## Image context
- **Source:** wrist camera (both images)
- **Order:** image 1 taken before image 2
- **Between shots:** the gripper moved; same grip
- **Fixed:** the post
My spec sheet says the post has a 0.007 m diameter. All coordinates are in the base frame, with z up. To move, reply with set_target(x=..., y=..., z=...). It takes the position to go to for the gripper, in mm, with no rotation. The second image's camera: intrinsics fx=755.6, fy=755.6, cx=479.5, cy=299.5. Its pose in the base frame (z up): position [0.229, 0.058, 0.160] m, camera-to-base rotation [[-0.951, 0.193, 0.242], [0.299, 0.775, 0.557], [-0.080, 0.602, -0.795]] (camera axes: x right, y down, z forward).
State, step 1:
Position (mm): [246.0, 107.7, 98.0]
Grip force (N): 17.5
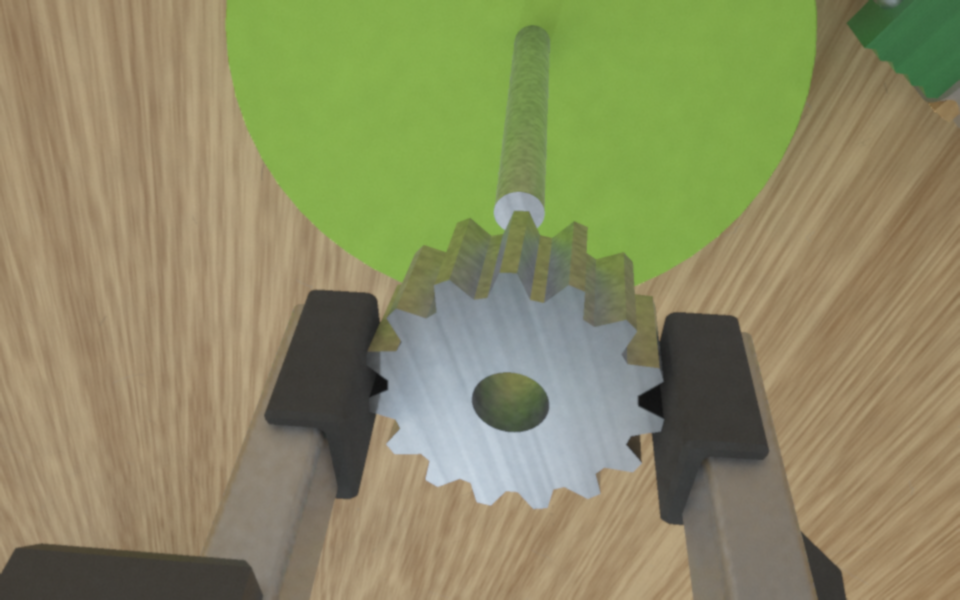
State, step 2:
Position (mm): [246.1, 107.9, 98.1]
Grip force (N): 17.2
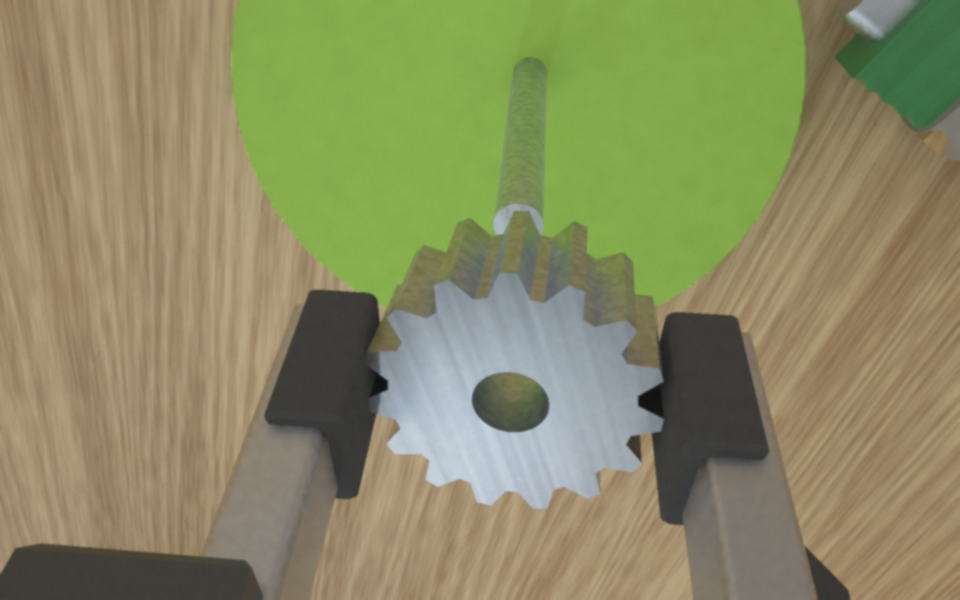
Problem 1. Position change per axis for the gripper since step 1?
[0.1, 0.2, 0.1]
